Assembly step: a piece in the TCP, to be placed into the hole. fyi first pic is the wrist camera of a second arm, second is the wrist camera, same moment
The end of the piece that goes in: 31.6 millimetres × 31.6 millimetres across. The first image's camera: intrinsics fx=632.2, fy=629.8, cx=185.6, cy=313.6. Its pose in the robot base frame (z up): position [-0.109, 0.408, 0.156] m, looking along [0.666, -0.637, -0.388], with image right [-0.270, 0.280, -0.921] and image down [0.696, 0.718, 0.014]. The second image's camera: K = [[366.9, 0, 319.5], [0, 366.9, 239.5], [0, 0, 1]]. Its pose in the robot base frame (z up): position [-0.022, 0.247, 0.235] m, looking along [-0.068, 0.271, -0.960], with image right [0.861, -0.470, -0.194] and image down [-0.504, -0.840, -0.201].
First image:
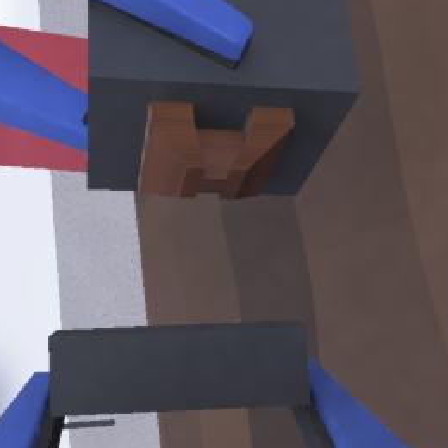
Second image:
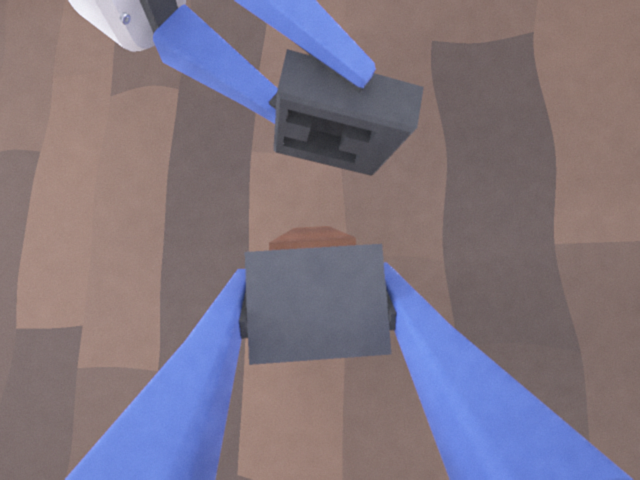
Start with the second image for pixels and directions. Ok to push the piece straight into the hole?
Not yet. Tilt the piece's back end 15° to the left, pivoting on its leading end. Turn it 6° clockwise, as seen from its back end. Shift the piece 1.5 mm to the left and 12.4 mm nearer to the camera. Then push it straight in.
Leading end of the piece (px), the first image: x=212, y=184
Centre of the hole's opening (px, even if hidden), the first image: x=166, y=329
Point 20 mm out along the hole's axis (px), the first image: x=162, y=242
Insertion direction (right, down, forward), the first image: [0.04, 1.00, -0.06]
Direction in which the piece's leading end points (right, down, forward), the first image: [0.05, 0.95, -0.32]
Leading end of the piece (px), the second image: x=310, y=229
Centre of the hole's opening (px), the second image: x=325, y=139
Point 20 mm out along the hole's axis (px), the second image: x=315, y=188
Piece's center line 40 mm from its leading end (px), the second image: x=317, y=329
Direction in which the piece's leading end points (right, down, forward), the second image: [-0.06, -0.99, 0.12]
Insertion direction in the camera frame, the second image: [0.19, -0.97, 0.17]
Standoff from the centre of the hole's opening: 33.8 mm
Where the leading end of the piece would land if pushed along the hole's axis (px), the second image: x=326, y=152
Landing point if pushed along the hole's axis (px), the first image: x=218, y=327
